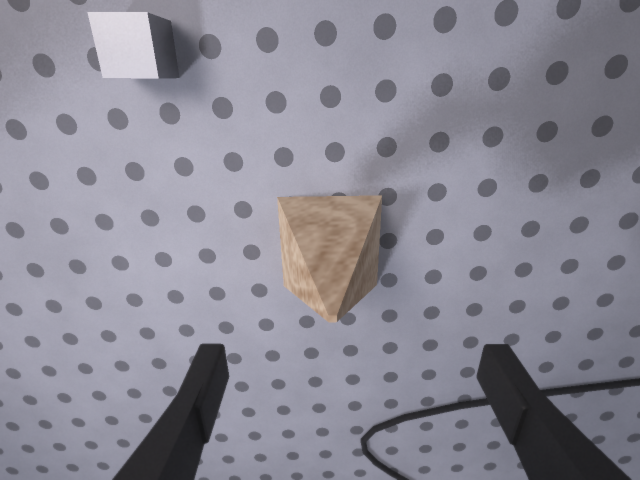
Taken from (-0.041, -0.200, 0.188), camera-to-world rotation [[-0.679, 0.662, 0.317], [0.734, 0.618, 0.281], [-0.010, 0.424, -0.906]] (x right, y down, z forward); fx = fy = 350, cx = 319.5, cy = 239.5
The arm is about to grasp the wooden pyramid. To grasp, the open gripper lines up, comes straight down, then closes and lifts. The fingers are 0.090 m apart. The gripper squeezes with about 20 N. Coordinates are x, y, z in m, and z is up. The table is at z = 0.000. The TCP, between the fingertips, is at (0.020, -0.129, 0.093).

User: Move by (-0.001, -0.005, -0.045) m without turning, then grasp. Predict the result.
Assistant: It's held firmly, and lifts cleanly.

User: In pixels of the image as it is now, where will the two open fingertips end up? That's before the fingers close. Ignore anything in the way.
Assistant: (243, 284) and (435, 283)

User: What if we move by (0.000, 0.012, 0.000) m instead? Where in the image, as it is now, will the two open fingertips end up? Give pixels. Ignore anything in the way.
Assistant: (253, 378) and (498, 378)

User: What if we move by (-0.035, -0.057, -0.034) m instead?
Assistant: (182, 159) and (426, 158)

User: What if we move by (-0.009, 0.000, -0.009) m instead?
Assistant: (247, 329) and (490, 329)

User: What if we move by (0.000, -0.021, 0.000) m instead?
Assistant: (177, 328) and (441, 328)

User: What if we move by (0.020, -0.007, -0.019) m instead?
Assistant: (196, 345) and (411, 346)

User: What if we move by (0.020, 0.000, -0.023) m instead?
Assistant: (212, 347) and (419, 348)

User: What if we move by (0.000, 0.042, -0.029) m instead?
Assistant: (316, 361) and (509, 362)
